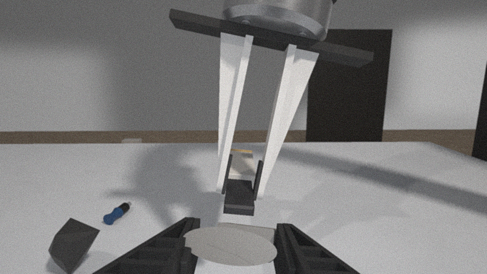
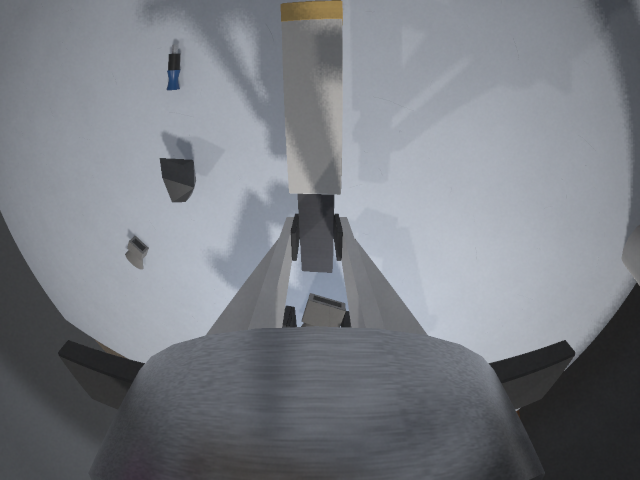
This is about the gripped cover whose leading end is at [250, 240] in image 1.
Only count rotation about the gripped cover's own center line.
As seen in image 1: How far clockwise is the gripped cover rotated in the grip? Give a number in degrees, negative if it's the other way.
3
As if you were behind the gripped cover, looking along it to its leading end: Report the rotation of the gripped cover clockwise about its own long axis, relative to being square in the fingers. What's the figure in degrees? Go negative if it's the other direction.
3
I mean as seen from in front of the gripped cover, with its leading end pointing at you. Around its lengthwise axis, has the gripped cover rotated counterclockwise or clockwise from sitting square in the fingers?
Counterclockwise
